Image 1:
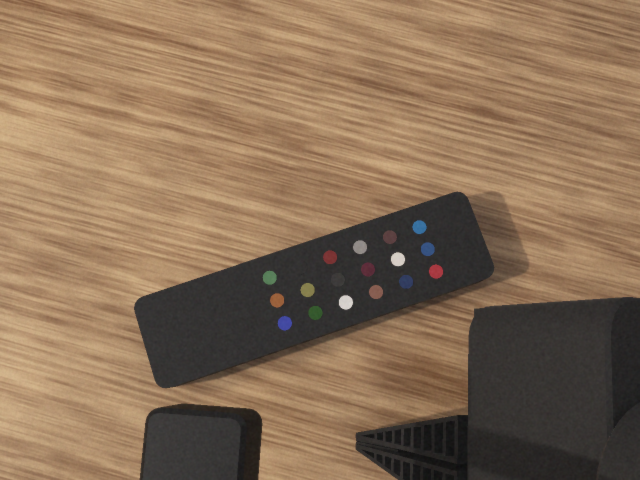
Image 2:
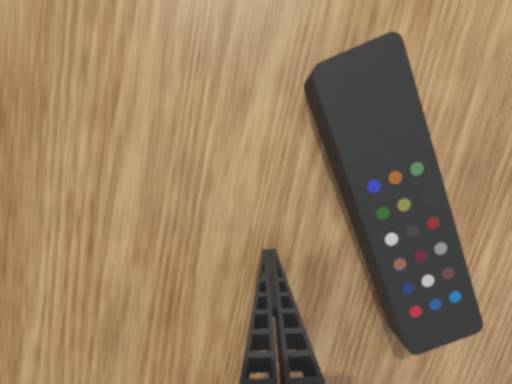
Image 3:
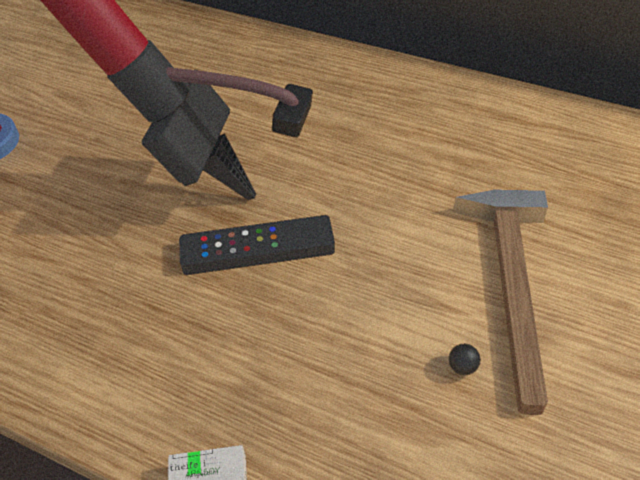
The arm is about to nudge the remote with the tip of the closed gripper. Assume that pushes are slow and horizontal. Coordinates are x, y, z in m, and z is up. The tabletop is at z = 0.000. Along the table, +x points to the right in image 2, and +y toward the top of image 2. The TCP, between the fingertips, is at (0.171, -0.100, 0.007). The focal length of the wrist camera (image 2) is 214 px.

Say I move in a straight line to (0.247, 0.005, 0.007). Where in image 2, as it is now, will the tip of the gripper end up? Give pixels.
(409, 72)

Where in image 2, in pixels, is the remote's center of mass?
(394, 207)

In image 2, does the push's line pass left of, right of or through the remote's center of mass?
Left of it

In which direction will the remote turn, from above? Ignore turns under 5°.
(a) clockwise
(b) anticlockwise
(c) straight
a
